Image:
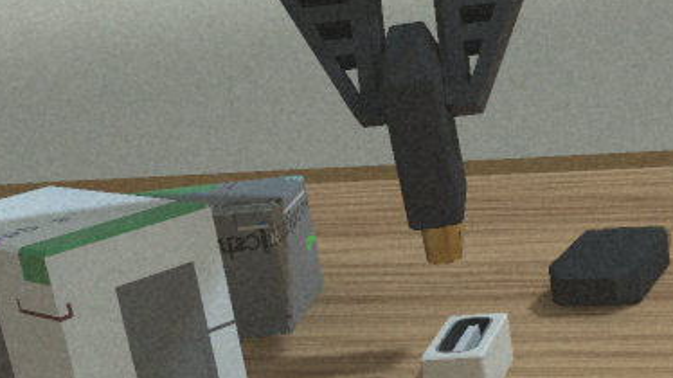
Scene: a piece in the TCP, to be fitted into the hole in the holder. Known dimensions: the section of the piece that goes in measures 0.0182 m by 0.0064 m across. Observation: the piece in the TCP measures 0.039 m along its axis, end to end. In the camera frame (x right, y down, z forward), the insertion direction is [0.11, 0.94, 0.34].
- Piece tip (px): (446, 244)
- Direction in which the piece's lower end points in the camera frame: [0.13, 0.88, 0.46]
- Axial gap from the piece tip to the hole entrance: 18 mm
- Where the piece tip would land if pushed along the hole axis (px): (460, 335)
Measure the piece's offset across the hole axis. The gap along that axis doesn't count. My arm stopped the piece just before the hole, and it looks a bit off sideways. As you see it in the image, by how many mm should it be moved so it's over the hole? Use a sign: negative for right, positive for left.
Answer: -1 mm
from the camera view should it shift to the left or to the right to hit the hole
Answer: to the right
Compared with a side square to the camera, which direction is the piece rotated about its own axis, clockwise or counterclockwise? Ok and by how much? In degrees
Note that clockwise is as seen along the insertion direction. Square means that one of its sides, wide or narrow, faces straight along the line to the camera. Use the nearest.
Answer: Clockwise, 7°
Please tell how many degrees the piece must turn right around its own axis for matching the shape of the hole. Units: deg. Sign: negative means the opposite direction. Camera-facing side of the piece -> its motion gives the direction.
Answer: -10
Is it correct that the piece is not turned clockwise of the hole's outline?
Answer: Yes
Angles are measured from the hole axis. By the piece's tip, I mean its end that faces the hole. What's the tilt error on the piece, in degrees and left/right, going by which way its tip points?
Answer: 2° right
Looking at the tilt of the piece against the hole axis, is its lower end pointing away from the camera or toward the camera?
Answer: Away
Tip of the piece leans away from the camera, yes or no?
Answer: Yes
